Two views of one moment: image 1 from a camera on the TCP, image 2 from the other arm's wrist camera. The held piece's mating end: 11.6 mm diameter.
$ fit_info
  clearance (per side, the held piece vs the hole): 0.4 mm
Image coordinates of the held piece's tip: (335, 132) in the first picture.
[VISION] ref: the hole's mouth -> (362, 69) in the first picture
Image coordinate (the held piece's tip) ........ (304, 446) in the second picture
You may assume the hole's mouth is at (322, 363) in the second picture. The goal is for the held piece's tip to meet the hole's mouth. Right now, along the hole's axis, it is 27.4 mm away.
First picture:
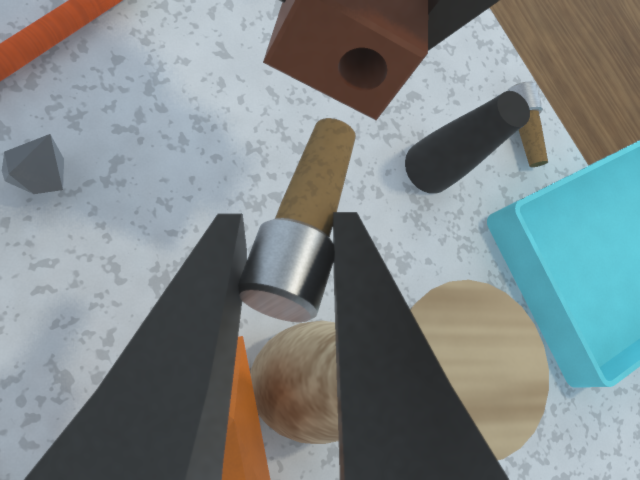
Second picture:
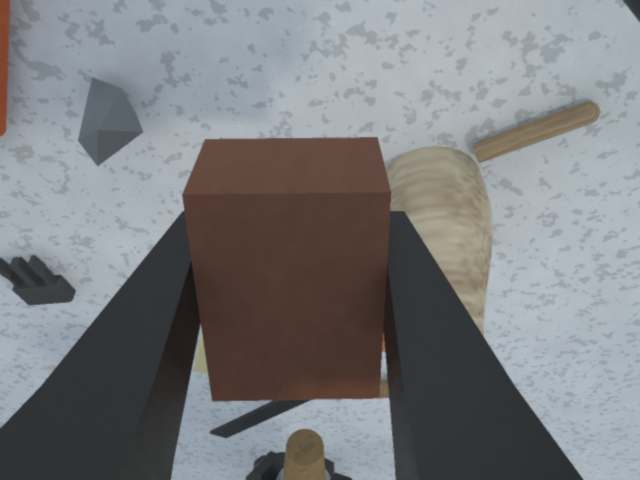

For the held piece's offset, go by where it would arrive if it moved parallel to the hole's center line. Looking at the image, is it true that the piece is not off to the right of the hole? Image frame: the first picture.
Yes
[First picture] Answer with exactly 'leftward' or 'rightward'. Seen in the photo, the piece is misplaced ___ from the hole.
leftward
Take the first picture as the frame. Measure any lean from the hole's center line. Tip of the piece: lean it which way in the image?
Left
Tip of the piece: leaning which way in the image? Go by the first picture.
Right
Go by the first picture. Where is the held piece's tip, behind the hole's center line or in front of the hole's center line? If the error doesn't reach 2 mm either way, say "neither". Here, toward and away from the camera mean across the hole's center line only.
neither
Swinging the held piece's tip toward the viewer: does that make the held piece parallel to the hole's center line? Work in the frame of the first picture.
no
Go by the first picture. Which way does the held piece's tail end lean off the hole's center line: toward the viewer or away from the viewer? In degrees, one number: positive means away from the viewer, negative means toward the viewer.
15
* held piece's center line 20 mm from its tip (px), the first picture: (309, 208)
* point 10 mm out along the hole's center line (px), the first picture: (359, 93)
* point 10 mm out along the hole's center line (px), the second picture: (322, 396)
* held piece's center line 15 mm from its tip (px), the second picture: (304, 470)
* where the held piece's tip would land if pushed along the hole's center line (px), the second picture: (302, 363)
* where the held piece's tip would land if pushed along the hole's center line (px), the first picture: (346, 62)
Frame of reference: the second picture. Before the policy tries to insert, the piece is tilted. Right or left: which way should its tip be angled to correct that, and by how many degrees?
Left, 2 degrees
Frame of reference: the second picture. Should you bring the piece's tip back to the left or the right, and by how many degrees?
The left, 2°
